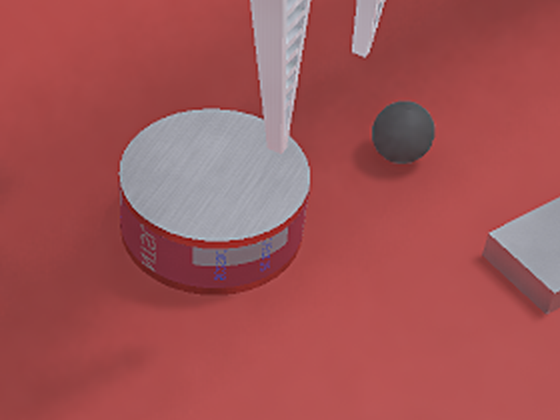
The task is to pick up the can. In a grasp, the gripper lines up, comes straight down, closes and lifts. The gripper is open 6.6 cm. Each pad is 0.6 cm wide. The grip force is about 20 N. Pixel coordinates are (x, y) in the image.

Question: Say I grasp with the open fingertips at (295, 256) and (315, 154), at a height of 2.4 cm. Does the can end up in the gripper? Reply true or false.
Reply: false
